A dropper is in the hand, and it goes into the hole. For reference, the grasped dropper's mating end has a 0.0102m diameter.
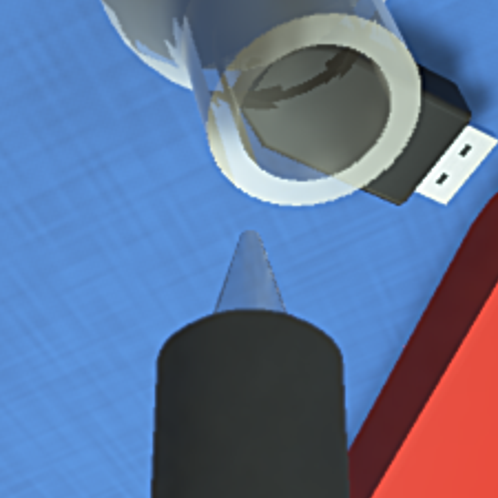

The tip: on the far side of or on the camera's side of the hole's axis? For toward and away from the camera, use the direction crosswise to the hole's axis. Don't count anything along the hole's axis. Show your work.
Tip at [250, 236], hole at [315, 115]
Gap along the axis ≈ 10.2 mm
Pushed straight in, it lands at [231, 177]
Its miss has a component of 28.0 px away from the camera
Scale that way ≈ 7.67 px/mm
Offset = 28.0 / 7.67 = 3.7 mm
Final answer: far side
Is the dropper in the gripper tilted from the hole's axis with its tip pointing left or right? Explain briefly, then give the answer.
Tip at [250, 236]
30 mm back along its center line: [250, 488]
If it were straight, that would be at [316, 451]
The difference has a component of 77.3 px left
At about 11.1 px/mm, that's 77.3 / 11.1 = 7.0 mm
Its rear end leans asin(7.0 / 30) = 13° that way, so its tip points right
Final answer: right
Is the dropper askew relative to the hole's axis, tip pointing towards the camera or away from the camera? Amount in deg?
towards, 6 deg
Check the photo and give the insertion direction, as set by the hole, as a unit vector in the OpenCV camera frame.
[-0.19, -0.75, 0.63]
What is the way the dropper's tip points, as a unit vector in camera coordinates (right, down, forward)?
[0.00, -0.86, 0.50]
